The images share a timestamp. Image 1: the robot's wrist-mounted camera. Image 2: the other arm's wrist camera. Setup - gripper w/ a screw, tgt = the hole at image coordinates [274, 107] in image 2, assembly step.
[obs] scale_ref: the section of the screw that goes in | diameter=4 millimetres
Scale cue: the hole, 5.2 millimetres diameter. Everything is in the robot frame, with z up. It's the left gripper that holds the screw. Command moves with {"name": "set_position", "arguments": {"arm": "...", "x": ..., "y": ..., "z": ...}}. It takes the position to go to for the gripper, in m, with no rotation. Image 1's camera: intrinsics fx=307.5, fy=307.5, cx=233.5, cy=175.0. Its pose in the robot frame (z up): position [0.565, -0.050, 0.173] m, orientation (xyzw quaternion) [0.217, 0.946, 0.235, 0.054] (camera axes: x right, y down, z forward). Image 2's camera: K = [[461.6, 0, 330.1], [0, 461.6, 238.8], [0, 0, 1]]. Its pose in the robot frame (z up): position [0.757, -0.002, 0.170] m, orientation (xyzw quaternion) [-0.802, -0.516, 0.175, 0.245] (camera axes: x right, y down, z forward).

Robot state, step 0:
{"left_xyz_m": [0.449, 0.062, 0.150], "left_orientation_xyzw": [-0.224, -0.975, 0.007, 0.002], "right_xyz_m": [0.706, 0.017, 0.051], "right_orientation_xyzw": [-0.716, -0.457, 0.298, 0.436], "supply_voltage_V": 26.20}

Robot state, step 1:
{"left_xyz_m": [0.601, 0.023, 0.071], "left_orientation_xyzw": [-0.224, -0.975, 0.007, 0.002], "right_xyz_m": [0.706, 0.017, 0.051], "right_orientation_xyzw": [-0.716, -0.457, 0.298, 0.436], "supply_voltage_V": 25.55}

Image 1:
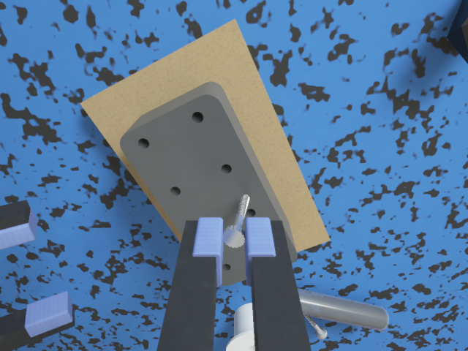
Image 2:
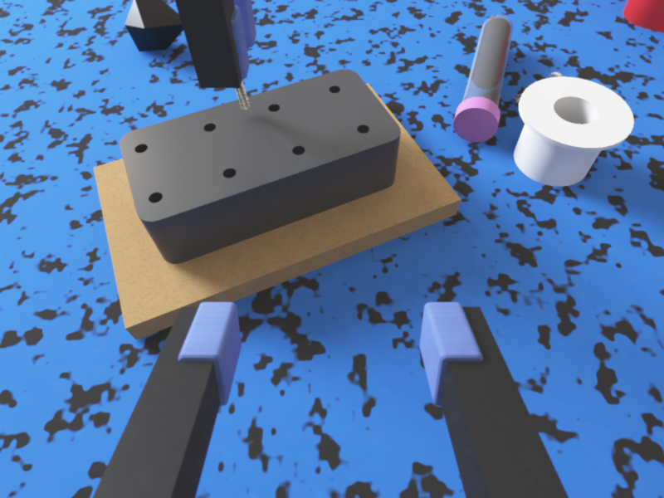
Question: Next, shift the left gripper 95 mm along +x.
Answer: {"name": "set_position", "arguments": {"arm": "left", "x": 0.696, "y": 0.023, "z": 0.071}}
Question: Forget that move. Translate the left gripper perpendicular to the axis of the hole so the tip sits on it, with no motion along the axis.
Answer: {"name": "set_position", "arguments": {"arm": "left", "x": 0.603, "y": 0.035, "z": 0.071}}
